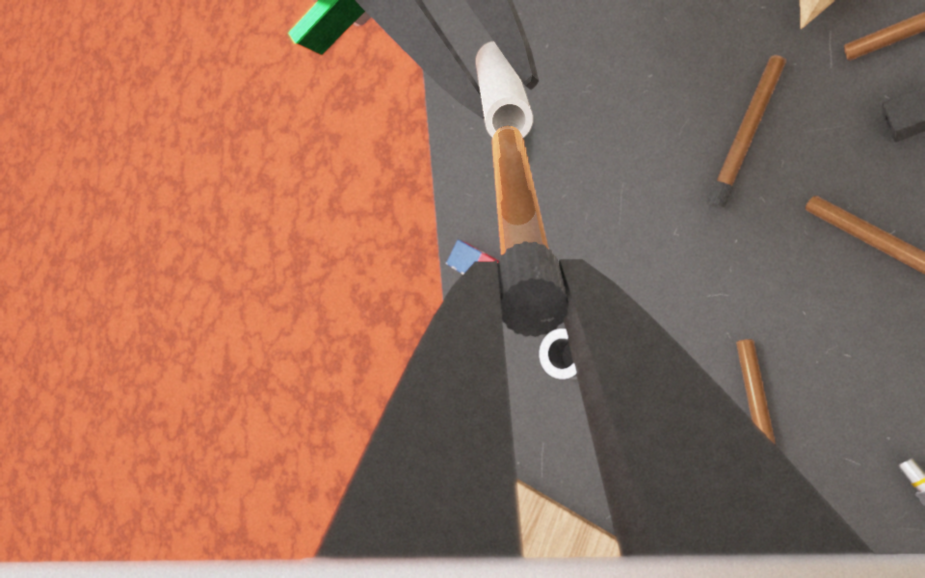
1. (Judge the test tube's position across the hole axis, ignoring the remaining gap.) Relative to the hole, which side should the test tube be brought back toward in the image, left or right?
Right

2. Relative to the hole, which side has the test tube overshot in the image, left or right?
Left

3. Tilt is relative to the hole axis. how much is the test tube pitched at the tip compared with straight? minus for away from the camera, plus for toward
-6°

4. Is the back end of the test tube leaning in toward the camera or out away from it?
toward

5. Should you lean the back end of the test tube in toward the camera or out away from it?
away
